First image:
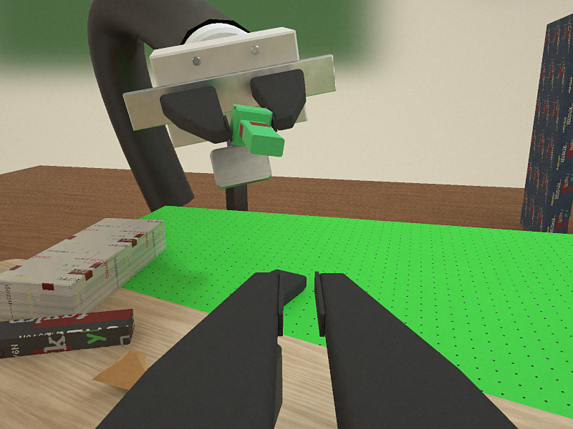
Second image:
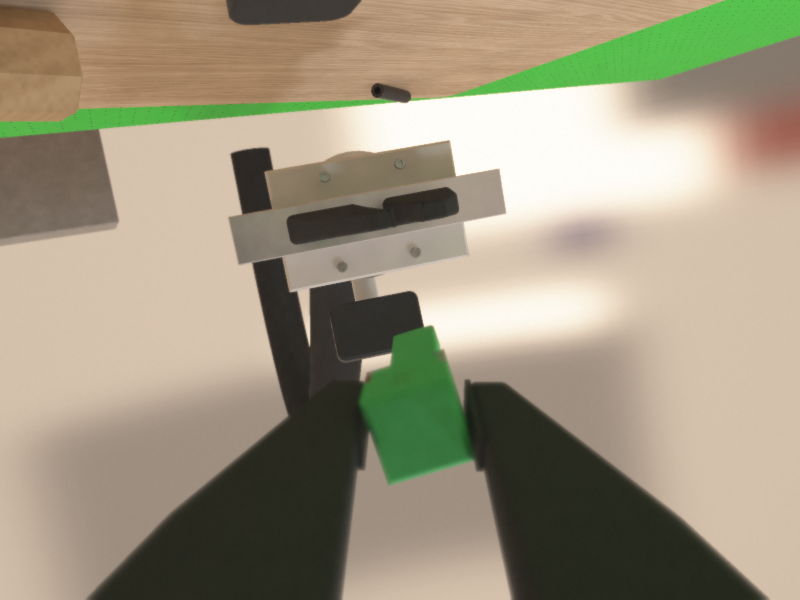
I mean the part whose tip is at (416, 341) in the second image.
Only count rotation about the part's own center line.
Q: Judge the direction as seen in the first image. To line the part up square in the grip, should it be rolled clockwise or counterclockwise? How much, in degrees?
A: Counterclockwise, 19°
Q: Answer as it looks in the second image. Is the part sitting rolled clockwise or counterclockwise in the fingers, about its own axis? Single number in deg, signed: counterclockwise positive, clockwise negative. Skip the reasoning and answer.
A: 19
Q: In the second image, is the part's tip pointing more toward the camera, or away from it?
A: Away
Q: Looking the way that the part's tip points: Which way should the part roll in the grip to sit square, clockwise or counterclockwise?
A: Clockwise
